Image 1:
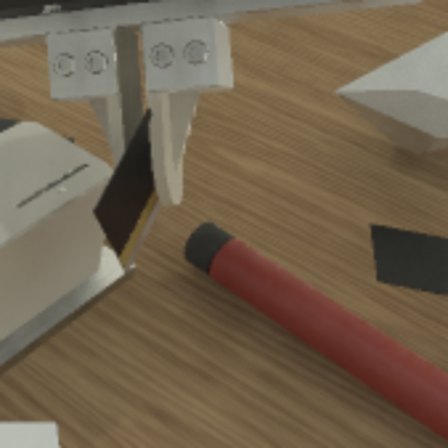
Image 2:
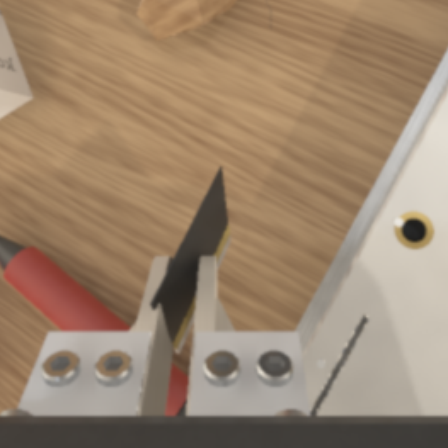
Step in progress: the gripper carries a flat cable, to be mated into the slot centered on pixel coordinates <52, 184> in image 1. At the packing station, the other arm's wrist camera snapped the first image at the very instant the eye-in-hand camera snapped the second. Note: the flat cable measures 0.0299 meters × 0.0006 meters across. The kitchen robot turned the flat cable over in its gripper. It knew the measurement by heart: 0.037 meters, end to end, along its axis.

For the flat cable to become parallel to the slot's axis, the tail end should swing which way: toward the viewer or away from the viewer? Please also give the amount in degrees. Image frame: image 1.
27° away

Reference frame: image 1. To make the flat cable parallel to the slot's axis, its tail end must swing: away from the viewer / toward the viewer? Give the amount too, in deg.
27° away

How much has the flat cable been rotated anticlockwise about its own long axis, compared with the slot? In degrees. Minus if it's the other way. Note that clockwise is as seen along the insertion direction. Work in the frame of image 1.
11

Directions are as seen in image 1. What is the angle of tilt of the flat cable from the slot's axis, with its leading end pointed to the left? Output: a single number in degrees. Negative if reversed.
-16

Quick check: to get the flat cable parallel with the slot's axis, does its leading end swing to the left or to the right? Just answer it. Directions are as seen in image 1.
Left

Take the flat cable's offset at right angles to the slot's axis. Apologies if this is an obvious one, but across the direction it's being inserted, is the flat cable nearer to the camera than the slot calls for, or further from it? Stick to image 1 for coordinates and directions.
nearer

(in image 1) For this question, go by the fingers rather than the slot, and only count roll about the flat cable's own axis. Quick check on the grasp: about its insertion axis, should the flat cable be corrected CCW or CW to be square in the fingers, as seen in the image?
CCW

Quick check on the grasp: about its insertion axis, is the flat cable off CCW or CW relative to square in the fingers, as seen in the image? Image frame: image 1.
CW

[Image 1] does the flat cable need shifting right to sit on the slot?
no

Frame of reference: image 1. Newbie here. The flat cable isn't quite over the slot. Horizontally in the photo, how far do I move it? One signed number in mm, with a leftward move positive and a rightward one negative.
+28.0 mm

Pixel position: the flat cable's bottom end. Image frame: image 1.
[150, 224]

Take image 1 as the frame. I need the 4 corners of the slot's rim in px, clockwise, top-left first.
[15, 205], [85, 163], [88, 165], [18, 207]

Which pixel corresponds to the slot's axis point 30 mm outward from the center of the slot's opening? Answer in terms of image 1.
[62, 98]

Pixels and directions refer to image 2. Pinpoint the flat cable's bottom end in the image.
[205, 293]

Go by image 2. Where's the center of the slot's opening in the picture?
[335, 373]

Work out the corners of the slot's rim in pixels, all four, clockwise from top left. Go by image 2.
[363, 315], [368, 318], [307, 430], [302, 426]

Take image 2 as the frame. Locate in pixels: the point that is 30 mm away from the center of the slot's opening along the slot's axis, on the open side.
[313, 424]

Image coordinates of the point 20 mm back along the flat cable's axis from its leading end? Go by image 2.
[197, 263]

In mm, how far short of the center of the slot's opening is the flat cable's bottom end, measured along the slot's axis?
7.8 mm

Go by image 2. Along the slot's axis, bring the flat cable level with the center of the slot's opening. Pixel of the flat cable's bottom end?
[216, 288]

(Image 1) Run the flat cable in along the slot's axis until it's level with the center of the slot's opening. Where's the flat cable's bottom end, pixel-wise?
[146, 247]
